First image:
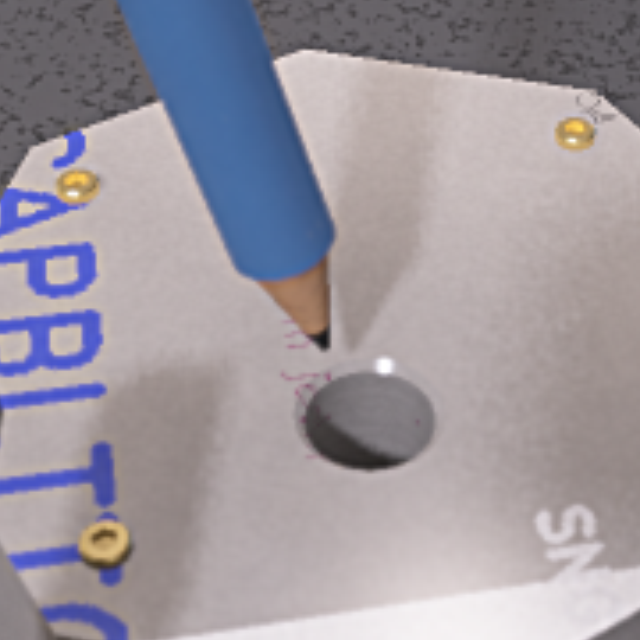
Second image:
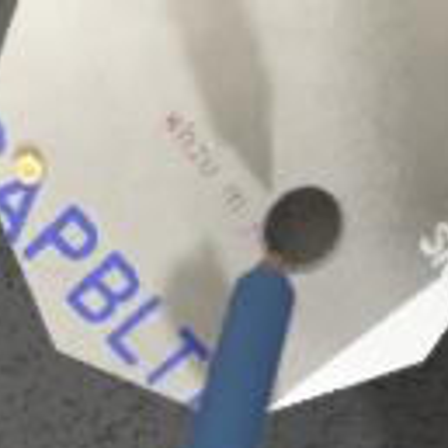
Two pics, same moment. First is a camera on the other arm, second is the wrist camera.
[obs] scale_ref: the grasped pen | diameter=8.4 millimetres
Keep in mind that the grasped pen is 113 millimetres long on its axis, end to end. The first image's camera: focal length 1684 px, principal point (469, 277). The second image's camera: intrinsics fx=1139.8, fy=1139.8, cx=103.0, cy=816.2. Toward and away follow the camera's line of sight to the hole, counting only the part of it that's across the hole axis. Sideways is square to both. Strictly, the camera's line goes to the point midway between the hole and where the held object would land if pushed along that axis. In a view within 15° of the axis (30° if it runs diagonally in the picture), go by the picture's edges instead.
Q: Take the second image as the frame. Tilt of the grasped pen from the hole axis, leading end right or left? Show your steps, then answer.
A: Leading end at (277, 248)
30 mm back along its center line: (239, 386)
If it were straight, that would be at (303, 365)
The difference has a component of 68.1 px left
At about 8.44 px/mm, that's 68.1 / 8.44 = 8.1 mm
Its tail end leans asin(8.1 / 30) = 16° that way, so its leading end points right
So: right
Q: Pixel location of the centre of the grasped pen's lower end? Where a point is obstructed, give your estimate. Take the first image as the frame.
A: (325, 347)
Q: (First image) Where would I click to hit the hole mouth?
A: (370, 413)
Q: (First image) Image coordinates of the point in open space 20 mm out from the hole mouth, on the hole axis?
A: (370, 234)
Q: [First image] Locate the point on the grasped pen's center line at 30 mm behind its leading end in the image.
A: (204, 48)
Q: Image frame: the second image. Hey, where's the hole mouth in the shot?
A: (303, 229)
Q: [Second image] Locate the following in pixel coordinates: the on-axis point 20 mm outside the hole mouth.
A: (322, 301)
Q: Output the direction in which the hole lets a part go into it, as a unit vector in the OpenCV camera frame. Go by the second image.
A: [-0.01, -0.78, 0.62]
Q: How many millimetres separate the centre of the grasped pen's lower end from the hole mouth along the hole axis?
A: 5.4 mm
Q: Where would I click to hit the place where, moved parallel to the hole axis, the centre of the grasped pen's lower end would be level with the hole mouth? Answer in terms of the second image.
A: (273, 230)
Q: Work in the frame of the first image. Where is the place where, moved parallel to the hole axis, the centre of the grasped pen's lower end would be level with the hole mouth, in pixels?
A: (326, 392)
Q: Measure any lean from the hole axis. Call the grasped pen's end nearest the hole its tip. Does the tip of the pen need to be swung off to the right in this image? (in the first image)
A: No.
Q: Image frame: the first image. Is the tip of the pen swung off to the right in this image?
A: Yes.
